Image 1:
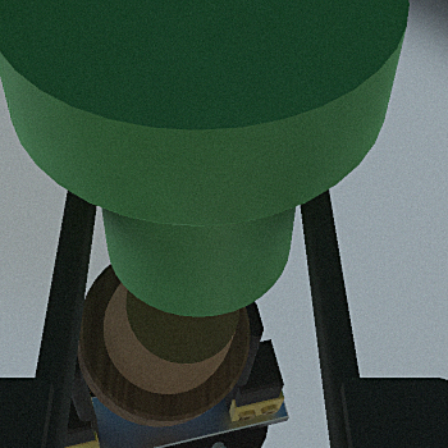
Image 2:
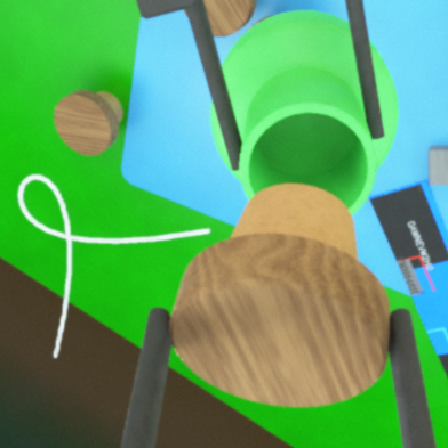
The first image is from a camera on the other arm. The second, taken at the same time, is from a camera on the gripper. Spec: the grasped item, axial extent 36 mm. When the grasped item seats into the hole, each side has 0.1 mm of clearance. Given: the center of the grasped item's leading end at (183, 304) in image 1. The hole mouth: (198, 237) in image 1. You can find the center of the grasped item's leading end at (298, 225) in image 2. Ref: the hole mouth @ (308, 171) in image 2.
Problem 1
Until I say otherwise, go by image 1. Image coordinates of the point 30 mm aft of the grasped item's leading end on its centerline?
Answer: (162, 333)
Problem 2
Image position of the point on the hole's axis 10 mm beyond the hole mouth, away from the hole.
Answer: (199, 266)
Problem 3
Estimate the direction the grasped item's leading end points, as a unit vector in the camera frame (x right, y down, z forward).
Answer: [0.21, -0.46, -0.86]
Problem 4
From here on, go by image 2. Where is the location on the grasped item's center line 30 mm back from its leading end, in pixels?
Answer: (280, 328)
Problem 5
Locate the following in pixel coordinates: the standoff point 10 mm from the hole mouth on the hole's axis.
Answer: (309, 186)
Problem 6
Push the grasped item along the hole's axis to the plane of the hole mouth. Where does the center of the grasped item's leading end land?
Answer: (296, 179)
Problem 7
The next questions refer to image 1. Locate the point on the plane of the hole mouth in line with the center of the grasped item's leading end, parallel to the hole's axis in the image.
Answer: (181, 230)
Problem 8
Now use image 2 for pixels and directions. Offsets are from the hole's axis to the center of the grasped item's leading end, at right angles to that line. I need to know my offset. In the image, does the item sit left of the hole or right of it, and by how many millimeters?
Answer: Left of it, 3.3 mm
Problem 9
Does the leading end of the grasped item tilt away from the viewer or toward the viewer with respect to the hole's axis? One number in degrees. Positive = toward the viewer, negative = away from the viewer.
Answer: 18.7
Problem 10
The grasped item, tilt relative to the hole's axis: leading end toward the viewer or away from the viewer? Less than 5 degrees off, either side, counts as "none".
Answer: toward
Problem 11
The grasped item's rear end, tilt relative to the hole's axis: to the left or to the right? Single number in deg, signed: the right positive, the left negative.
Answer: -9.0
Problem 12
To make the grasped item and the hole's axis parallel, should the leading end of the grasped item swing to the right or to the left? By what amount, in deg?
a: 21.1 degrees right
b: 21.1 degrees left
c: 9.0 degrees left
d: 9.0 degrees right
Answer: c
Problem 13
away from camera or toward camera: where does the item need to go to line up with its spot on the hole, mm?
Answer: toward camera, 2.2 mm
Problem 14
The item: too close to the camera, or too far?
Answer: Too far
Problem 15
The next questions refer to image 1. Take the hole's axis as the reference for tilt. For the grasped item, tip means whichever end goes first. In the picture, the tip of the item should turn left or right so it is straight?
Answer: left
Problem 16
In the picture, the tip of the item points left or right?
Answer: right
